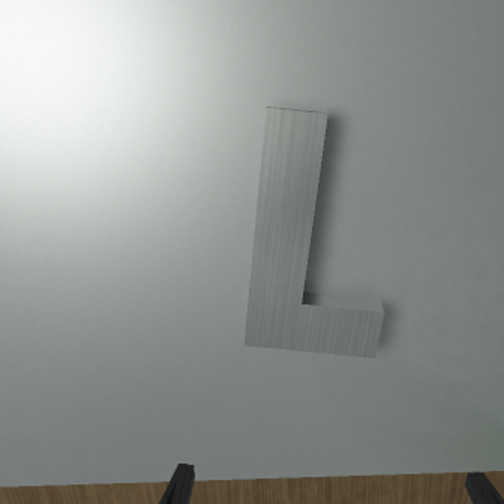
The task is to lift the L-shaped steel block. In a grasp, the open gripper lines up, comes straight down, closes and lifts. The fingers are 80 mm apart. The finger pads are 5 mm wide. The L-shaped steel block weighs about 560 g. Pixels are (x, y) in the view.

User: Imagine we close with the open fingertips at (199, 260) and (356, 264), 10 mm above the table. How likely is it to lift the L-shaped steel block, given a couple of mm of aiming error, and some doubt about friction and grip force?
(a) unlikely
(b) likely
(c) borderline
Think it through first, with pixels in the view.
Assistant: Way in: clear.
The fingers overlap it by 7 mm from their tips.
Width at the pads: 27 mm
Once gripped, the pads press on it about 5° from head-on.
Weight: about 560 g
Center of mass: (297, 261), 9 mm horizontally from the middle of where it's gripped
The pads can hold that.
Answer: b
